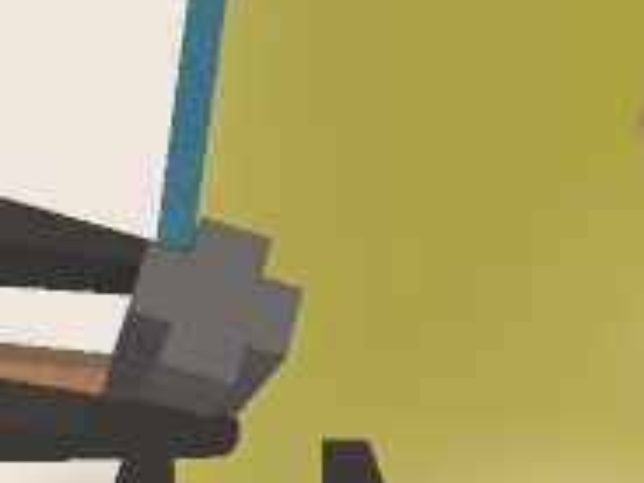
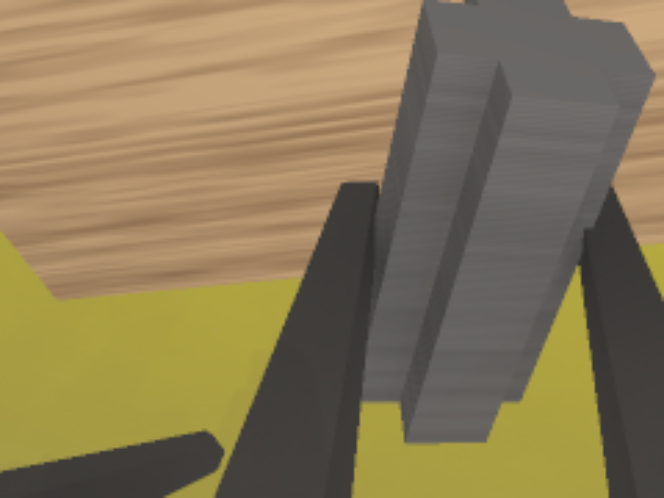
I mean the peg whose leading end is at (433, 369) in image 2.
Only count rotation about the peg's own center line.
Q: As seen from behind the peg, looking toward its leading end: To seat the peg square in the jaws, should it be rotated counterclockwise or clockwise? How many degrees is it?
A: clockwise, 10°
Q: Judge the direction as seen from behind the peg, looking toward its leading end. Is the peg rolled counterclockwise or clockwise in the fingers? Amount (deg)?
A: counterclockwise, 10°
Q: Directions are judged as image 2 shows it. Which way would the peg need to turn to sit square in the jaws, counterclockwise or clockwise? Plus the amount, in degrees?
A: clockwise, 10°
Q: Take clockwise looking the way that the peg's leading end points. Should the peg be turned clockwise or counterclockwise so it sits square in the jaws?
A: clockwise
